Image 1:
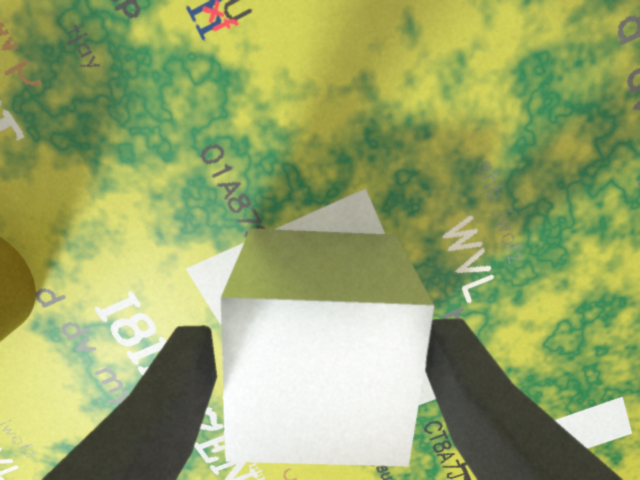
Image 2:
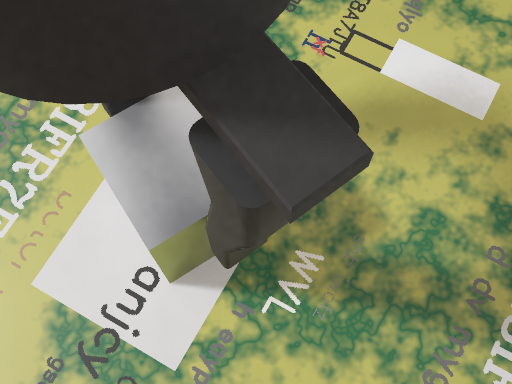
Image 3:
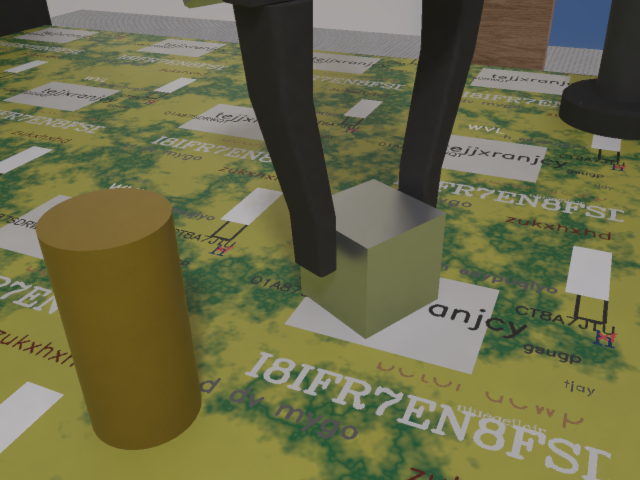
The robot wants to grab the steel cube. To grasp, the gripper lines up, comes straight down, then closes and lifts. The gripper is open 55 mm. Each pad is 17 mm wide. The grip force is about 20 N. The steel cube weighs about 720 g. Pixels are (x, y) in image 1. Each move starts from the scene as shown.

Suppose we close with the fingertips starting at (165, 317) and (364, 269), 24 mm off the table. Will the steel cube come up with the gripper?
No.

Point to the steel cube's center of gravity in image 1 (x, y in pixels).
(320, 334)

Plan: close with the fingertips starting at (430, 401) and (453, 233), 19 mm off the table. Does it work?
No.

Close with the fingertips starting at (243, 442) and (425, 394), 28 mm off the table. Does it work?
No

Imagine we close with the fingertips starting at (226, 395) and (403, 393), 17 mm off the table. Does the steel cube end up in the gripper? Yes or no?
Yes

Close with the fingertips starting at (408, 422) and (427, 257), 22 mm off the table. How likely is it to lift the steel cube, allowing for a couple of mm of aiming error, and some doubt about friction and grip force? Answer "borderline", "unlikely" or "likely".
borderline

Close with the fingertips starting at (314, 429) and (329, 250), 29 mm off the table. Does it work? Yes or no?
Yes

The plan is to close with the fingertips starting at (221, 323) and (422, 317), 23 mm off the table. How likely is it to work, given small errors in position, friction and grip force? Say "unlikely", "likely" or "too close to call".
likely

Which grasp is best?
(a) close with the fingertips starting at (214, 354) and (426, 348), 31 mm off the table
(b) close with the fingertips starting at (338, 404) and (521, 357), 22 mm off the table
(a)

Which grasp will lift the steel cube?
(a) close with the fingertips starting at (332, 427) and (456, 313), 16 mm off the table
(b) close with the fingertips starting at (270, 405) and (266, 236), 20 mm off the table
(b)
